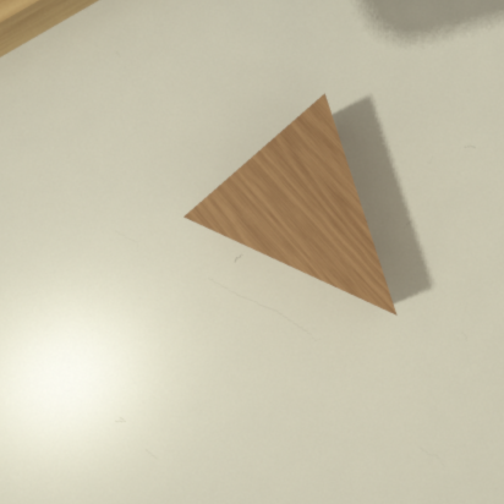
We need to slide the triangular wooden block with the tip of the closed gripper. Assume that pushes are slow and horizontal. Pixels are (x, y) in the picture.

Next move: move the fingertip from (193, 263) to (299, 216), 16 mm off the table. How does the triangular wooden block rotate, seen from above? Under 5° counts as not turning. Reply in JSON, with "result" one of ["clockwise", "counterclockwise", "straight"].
{"result": "clockwise"}
